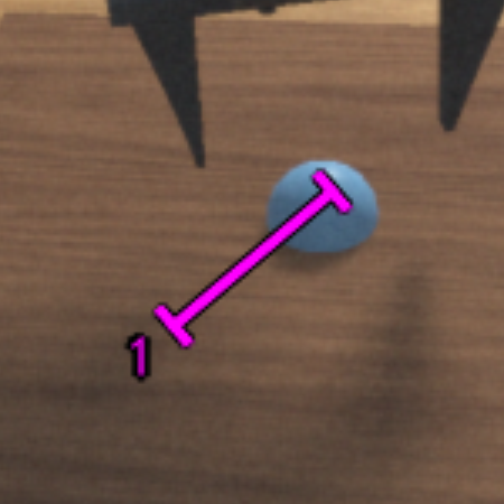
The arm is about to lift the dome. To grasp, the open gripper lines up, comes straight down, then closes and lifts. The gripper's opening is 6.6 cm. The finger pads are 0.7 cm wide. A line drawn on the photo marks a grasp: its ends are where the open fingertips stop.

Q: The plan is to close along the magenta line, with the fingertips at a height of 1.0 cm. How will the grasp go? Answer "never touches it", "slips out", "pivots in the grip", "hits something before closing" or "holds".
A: hits something before closing
